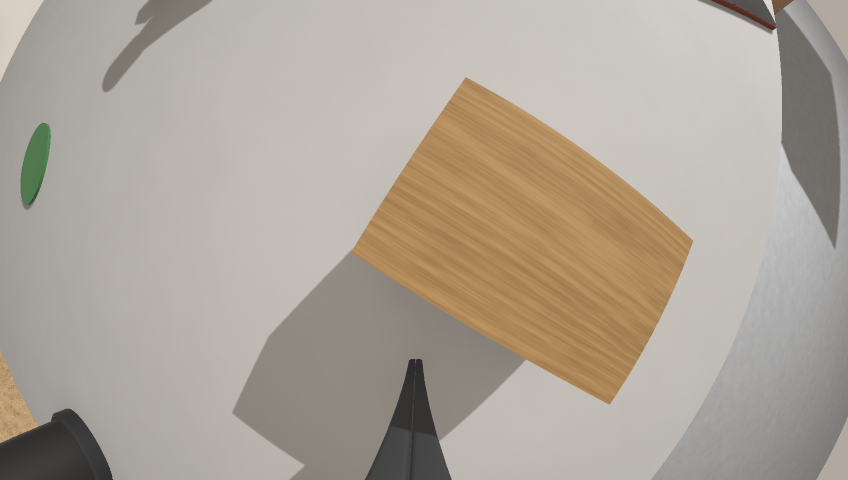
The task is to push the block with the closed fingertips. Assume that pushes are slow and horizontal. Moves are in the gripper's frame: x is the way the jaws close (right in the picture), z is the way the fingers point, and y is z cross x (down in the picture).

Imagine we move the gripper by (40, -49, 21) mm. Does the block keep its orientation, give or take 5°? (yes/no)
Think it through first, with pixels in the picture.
The push goes from (415, 363) to (504, 244).
In the picture, it goes mostly up.
The center of mass is at (517, 249). Projected to the push's height, it's at (500, 250).
The push's line passes through the center of mass.
Pushing up, through the center of mass, slides it with almost no turn.
Answer: yes

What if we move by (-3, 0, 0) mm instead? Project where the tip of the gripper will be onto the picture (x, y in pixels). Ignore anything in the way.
(409, 363)

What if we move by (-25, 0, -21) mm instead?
(353, 394)

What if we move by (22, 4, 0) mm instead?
(464, 369)
